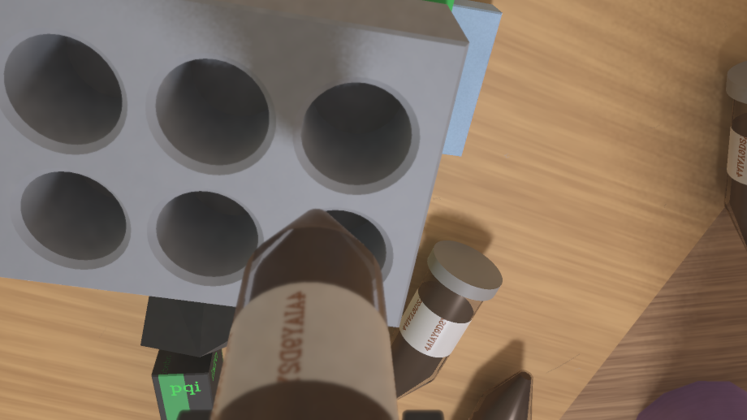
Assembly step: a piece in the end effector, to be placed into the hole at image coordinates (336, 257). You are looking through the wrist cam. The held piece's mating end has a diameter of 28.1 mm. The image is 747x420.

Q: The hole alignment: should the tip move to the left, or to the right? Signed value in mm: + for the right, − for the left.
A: 6

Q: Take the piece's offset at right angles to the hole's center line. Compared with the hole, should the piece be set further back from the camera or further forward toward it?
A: Further back

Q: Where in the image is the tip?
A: (316, 221)

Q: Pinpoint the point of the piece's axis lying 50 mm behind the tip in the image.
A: (308, 378)

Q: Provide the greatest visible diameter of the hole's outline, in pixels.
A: 100 px

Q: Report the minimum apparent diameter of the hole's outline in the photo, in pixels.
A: 83 px

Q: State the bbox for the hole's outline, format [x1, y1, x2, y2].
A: [285, 213, 386, 297]

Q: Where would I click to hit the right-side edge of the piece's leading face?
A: (331, 222)

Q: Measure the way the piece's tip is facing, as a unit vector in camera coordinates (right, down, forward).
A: [-0.04, -0.49, 0.87]

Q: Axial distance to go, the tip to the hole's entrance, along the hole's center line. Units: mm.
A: 23 mm

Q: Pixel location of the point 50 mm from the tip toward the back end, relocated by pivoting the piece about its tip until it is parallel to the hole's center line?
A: (295, 378)

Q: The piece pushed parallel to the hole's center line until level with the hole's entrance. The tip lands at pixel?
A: (322, 176)

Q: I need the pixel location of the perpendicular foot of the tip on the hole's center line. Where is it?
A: (332, 308)

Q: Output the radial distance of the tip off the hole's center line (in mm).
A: 26 mm
